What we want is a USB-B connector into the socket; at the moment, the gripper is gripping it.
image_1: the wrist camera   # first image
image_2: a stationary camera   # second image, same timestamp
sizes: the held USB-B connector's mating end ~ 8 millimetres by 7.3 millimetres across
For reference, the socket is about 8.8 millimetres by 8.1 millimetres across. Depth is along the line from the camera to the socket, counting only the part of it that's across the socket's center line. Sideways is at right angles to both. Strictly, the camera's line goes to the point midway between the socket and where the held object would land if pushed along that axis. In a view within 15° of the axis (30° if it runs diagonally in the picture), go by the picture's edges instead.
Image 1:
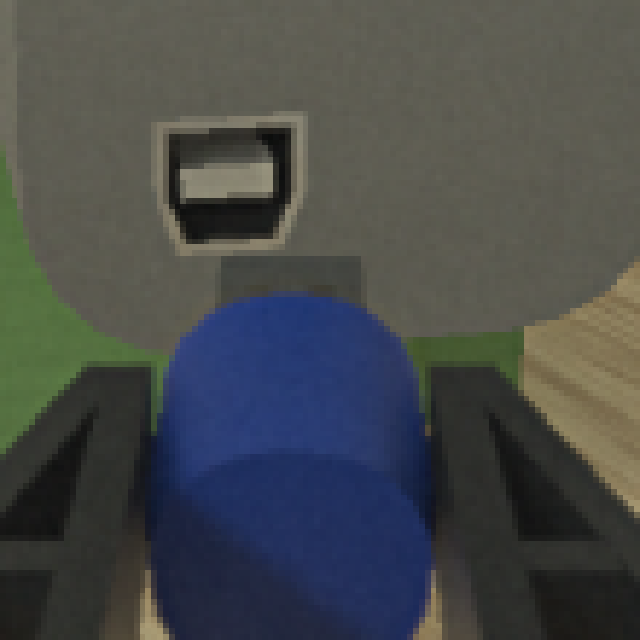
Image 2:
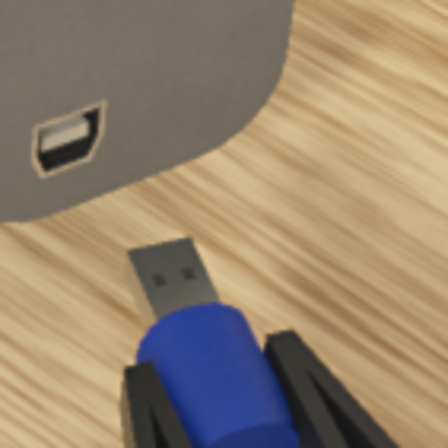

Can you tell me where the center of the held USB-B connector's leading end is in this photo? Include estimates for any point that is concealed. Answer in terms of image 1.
(290, 313)

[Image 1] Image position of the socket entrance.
(230, 184)

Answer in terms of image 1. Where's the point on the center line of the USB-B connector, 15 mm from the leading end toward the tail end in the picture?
(290, 428)

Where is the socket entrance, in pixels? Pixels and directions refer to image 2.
(67, 141)

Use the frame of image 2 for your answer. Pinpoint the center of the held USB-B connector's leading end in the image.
(155, 263)

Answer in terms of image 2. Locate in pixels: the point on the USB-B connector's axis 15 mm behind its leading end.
(199, 360)

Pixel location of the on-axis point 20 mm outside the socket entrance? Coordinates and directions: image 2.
(152, 249)

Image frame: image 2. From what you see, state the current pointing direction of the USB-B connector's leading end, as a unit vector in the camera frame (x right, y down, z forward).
[-0.33, -0.55, 0.76]

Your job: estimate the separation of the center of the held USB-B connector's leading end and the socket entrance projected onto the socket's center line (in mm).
21.8

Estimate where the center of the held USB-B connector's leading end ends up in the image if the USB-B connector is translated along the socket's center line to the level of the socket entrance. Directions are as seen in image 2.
(63, 144)

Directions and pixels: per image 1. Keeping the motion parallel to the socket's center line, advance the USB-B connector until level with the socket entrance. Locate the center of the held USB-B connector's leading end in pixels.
(221, 188)

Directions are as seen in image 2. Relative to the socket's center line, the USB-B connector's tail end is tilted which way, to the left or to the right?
left

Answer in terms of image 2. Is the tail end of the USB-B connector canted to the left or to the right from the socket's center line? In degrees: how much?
10.6° left

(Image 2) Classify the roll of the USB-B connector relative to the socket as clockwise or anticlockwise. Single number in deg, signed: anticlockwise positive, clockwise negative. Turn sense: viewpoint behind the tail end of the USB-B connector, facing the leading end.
0.3

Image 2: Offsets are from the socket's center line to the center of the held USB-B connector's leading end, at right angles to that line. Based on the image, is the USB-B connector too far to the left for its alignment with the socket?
Yes

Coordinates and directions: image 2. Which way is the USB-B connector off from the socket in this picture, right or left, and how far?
Left, 0.6 mm

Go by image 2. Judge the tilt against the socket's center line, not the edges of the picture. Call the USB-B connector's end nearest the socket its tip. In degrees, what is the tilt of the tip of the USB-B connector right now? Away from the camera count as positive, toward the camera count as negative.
+6.4°
